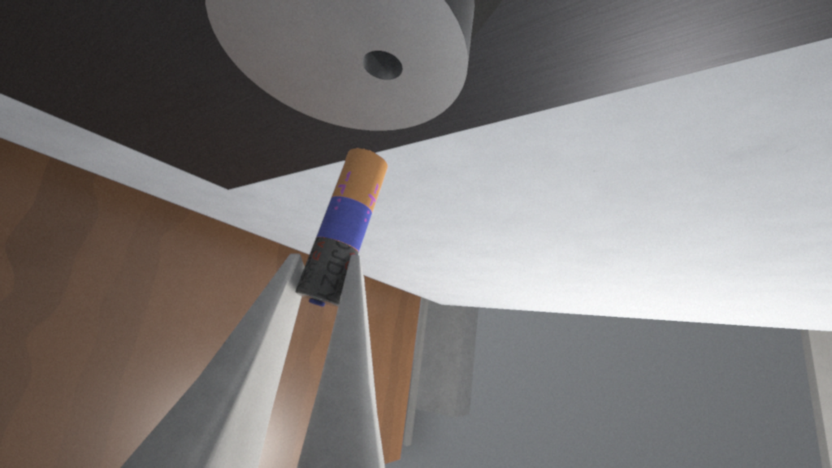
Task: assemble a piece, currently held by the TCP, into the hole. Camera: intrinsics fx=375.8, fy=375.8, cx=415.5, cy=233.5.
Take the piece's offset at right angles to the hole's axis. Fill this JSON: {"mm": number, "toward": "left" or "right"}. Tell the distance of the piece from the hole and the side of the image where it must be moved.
{"mm": 1.3, "toward": "left"}

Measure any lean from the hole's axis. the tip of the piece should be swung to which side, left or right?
left

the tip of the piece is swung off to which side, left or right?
right
